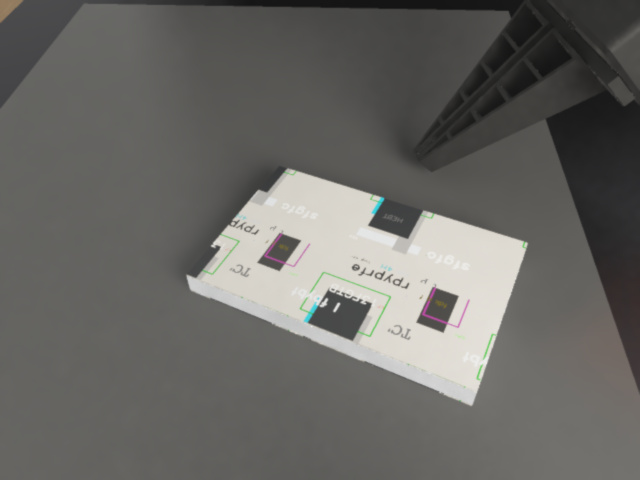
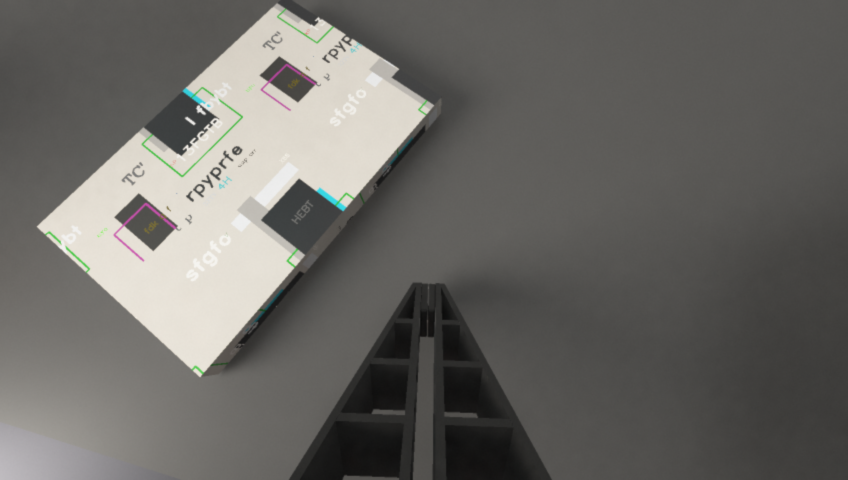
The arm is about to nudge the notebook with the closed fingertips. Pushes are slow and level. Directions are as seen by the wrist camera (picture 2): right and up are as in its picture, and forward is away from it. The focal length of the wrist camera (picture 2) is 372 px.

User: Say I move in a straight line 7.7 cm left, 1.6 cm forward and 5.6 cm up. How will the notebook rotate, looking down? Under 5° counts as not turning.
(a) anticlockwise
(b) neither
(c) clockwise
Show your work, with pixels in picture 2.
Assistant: The push goes from (428, 296) to (234, 149).
In picture 2, it goes mostly left.
The center of mass is at (255, 165).
The push's line passes through the center of mass.
Pushing left, through the center of mass, slides it with almost no turn.
Answer: b

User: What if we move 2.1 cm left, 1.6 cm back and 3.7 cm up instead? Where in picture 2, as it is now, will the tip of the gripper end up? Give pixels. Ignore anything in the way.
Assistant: (361, 185)
